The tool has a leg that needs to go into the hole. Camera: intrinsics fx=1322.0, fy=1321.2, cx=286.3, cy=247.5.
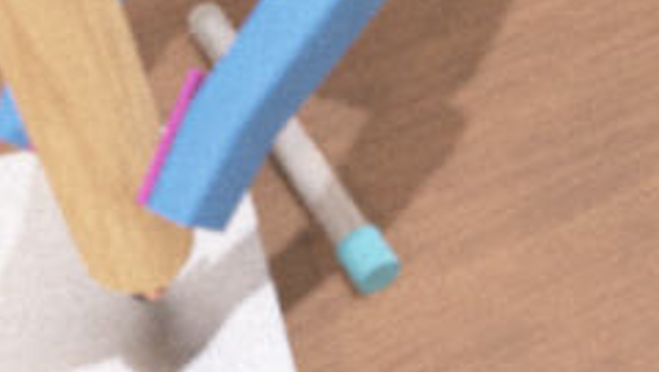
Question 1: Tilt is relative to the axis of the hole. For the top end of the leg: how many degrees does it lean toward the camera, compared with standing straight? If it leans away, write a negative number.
+2°
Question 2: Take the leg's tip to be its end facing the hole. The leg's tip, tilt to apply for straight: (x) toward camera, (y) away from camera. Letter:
x
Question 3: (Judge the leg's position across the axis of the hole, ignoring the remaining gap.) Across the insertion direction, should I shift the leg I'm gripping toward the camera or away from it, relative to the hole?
I should shift it away from the camera.
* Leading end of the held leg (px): (154, 286)
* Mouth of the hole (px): (144, 288)
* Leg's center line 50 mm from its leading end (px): (103, 149)
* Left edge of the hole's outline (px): (128, 291)
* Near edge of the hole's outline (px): (146, 301)
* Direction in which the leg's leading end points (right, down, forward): [0.09, 0.51, 0.86]
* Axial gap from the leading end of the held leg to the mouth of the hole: 3.4 mm
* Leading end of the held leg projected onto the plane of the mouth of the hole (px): (156, 295)
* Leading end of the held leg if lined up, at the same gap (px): (142, 279)
